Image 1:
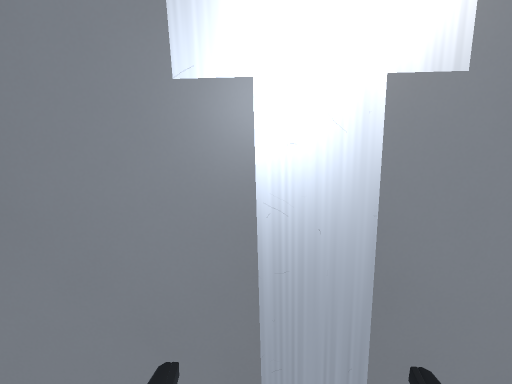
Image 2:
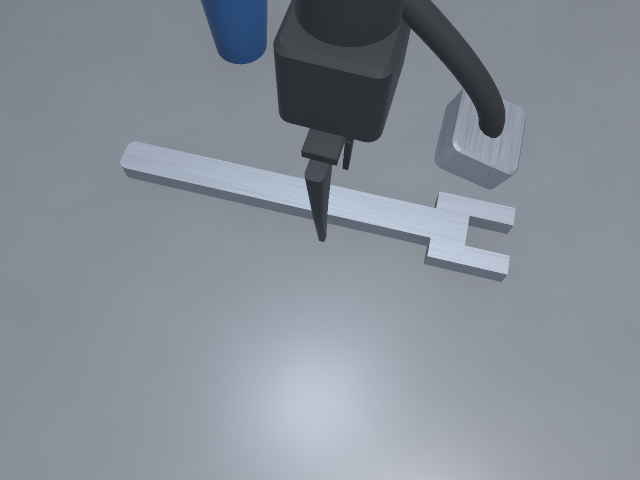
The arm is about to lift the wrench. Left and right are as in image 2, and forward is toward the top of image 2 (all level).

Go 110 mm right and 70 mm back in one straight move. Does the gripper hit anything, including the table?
Yes.
